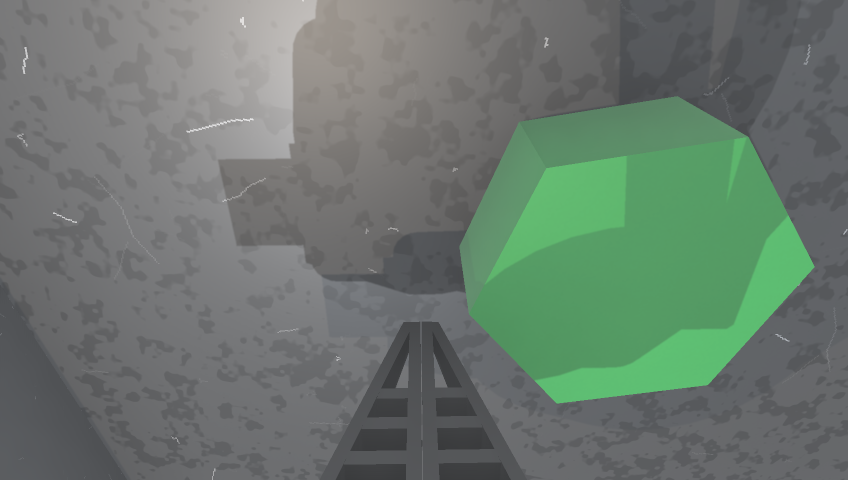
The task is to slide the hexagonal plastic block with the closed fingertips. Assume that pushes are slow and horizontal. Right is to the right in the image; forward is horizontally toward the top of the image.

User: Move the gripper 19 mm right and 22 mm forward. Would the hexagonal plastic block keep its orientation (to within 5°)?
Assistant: No
